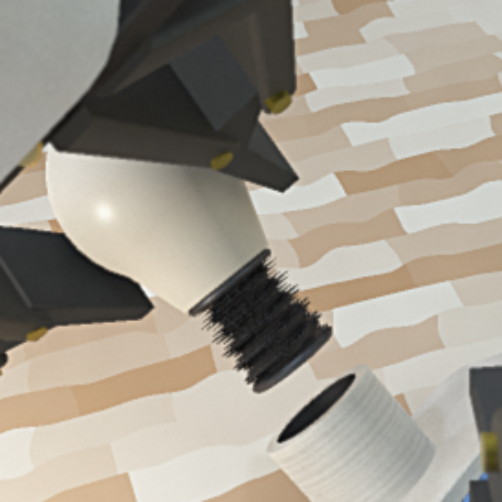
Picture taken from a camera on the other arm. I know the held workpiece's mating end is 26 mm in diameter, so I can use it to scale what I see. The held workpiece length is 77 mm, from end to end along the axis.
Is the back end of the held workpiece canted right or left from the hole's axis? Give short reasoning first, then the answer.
Leading end at (295, 362)
50 mm back along its center line: (160, 197)
If it were straight, that would be at (154, 202)
The difference has a component of 7.9 px right
At about 4.28 px/mm, that's 7.9 / 4.28 = 1.8 mm
Its back end leans asin(1.8 / 50) = 2° that way, so its leading end points left
Final answer: Right
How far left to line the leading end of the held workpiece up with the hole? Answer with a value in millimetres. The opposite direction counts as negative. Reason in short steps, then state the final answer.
Leading end at (295, 362), hole at (316, 407)
Gap along the axis ≈ 13.9 mm
Pushed straight in, it lands at (331, 404)
Its miss has a component of 13.7 px right
Scale that way ≈ 3.89 px/mm
Offset = 13.7 / 3.89 = 3.5 mm
Final answer: 3.5
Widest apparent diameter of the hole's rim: 103 px
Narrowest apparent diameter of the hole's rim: 19 px
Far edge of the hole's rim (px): (310, 400)
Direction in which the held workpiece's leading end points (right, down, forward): [0.61, 0.76, 0.22]
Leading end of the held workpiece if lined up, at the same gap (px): (281, 368)
